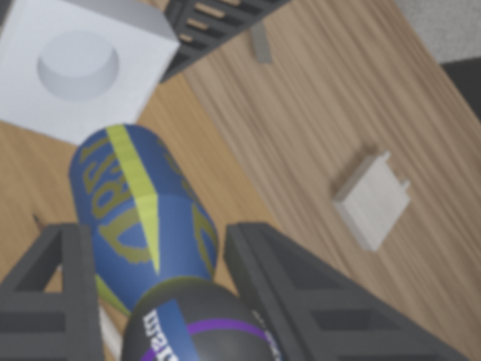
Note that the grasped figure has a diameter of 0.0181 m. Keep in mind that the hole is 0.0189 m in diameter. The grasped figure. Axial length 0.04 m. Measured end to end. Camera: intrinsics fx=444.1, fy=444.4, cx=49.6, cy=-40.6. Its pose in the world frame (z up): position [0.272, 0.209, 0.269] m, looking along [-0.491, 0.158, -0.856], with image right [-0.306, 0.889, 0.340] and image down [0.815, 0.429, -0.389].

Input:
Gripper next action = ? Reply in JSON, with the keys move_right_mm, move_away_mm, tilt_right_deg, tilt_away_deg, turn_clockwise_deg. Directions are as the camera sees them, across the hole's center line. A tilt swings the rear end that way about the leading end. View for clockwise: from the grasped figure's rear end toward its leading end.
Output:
{"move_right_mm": -4.8, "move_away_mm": -3.6, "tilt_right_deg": -7, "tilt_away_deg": 8, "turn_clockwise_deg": 0}

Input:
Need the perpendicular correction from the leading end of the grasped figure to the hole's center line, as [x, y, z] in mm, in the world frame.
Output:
[0.0, -6.0, 0.0]

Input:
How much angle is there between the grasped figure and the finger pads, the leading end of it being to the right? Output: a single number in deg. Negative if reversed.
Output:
-5

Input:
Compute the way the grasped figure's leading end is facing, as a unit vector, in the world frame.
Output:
[-0.59, -0.01, -0.81]
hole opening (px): (78, 67)
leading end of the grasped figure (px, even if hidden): (119, 170)
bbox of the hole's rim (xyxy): [36, 30, 119, 101]
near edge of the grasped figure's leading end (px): (112, 125)
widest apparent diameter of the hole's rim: 83 px
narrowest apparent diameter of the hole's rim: 71 px
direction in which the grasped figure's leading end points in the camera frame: [-0.10, -0.17, 0.98]
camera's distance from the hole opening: 10.4 cm
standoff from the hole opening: 27.5 mm
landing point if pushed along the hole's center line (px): (101, 77)
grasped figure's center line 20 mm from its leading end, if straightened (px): (144, 291)
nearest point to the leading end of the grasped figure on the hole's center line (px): (89, 157)
